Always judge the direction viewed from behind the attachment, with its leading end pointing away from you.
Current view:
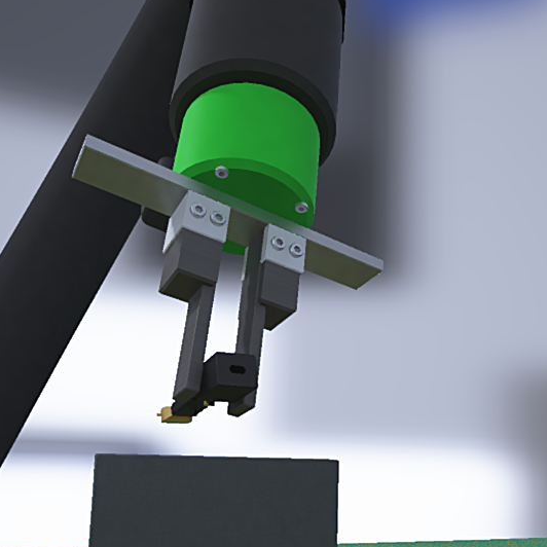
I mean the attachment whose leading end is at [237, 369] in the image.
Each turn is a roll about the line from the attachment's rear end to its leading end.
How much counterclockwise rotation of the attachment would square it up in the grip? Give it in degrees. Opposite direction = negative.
11.8
